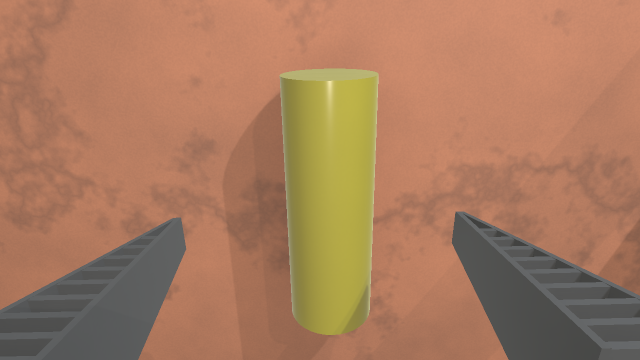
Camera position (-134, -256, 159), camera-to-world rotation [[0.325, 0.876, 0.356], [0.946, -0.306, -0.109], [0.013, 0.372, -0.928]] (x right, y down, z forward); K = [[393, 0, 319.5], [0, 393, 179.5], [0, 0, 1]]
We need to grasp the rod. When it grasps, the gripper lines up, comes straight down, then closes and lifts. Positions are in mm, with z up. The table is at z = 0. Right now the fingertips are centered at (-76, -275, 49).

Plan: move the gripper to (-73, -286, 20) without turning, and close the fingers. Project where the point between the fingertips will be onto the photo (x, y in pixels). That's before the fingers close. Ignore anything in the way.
(293, 208)

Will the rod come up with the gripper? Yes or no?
Yes

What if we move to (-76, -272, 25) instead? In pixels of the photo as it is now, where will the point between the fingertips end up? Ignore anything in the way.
(325, 197)

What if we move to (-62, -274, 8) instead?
(331, 209)

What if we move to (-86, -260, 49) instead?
(356, 187)

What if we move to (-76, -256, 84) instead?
(397, 280)

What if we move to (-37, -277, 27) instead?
(344, 283)

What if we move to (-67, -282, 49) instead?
(308, 258)

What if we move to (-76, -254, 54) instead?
(383, 218)
